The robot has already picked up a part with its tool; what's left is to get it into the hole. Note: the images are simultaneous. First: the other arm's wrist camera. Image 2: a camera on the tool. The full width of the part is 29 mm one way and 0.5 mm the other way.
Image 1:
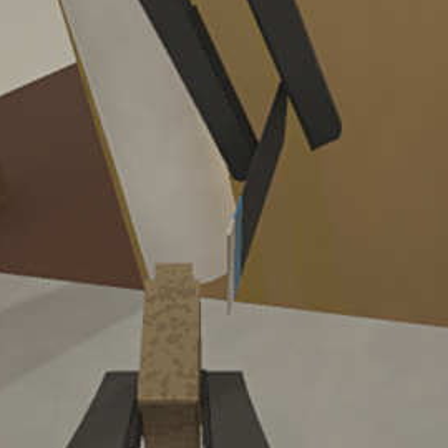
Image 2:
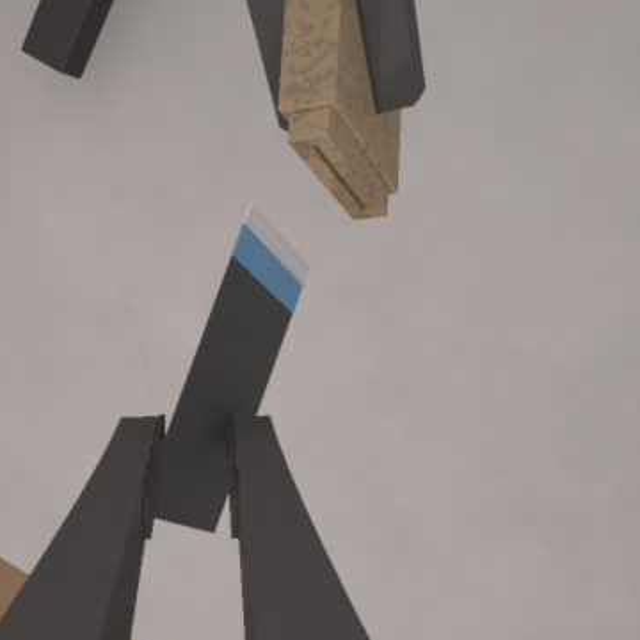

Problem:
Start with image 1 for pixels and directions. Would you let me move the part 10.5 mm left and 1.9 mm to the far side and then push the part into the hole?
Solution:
No. Tilt the part's rear end 15.2° left and 5.0° to the far side, pivoting on its tip. Then make that move, and guide it straight in.
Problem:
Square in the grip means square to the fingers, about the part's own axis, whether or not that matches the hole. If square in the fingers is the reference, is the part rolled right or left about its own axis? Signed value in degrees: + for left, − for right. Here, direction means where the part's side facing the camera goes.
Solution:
-27.6
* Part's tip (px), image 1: [228, 277]
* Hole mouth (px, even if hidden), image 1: [177, 319]
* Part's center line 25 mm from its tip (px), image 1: [256, 191]
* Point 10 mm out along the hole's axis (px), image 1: [179, 282]
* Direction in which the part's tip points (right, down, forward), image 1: [-0.29, 0.84, -0.46]
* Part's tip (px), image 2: [282, 237]
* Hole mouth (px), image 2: [342, 183]
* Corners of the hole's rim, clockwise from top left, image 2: [311, 148], [317, 147], [368, 212], [363, 212]
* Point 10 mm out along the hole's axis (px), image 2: [339, 234]
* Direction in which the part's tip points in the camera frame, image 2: [0.34, -0.94, 0.08]
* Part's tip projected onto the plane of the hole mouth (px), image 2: [285, 187]
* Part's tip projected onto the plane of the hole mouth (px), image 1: [228, 314]
